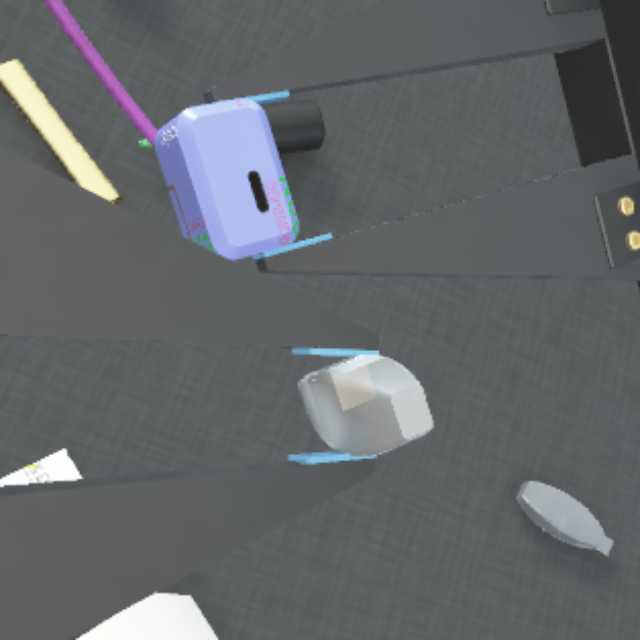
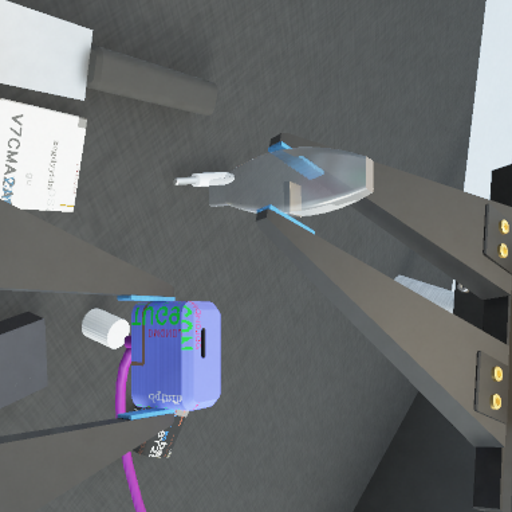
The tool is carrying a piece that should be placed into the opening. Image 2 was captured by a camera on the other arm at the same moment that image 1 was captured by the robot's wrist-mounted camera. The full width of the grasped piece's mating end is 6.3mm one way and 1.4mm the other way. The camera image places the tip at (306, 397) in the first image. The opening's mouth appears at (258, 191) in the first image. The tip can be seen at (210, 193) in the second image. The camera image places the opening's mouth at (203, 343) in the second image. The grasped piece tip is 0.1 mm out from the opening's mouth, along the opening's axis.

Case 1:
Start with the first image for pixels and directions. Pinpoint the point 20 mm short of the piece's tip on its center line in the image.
(356, 404)
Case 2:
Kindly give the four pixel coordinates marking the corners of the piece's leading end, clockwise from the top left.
(296, 381), (304, 378), (315, 413), (308, 416)
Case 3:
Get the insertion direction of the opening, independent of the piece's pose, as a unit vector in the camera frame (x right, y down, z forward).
[-0.55, 0.00, 0.83]
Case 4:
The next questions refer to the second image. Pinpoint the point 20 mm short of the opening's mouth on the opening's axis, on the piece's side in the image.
(282, 344)
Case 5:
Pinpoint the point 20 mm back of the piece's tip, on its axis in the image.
(288, 184)
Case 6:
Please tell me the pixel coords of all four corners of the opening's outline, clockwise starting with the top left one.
(201, 328), (205, 328), (205, 357), (201, 357)
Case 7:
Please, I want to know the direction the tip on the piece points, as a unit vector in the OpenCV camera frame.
[-0.88, 0.00, 0.47]
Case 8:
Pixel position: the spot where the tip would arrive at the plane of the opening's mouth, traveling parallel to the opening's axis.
(210, 193)
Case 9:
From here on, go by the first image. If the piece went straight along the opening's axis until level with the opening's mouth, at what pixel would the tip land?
(305, 397)
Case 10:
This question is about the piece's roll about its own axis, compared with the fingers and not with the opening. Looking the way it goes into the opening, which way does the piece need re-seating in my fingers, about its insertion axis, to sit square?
Clockwise
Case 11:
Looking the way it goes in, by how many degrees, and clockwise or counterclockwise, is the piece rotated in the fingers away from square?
It's rotated 21° counterclockwise away from square.
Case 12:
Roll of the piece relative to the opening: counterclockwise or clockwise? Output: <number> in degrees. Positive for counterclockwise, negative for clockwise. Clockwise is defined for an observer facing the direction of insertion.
1
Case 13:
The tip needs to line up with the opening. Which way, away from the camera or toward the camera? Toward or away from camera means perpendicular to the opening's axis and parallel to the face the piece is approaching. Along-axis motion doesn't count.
toward
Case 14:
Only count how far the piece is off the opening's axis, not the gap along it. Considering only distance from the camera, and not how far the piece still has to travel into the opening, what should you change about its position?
Move it closer to the camera
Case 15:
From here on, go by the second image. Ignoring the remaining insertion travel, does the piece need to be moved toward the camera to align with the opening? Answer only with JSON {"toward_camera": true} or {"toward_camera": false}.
{"toward_camera": true}
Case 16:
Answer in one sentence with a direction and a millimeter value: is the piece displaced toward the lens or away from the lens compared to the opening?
It is displaced 6.4 mm away from the lens.
